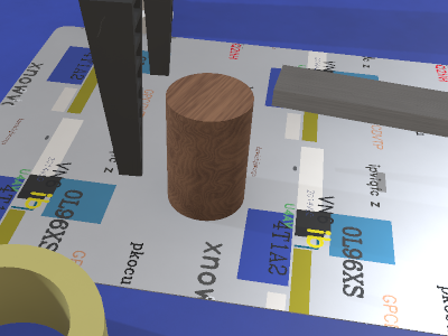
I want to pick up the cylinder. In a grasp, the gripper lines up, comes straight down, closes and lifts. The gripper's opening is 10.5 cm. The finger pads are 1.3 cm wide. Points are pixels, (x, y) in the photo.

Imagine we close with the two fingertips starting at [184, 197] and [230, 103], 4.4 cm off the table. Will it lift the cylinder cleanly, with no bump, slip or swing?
Yes
